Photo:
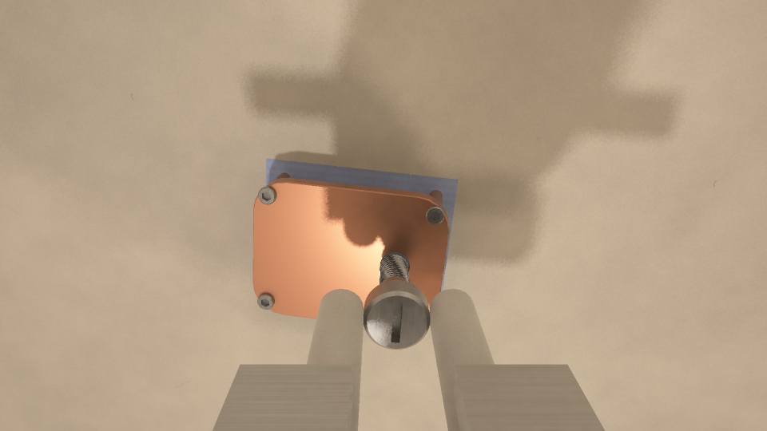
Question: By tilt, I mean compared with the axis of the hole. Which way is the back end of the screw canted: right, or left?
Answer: It's canted right.

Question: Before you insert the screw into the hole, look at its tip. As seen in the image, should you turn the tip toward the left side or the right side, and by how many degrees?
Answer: The right side, 6.1 degrees

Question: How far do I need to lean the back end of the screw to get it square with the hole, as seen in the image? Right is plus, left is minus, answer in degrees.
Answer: -6.1°

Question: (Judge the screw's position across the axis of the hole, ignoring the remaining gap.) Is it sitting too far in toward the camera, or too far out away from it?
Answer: Too far in toward the camera

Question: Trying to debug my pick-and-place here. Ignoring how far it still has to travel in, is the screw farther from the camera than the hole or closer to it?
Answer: Closer
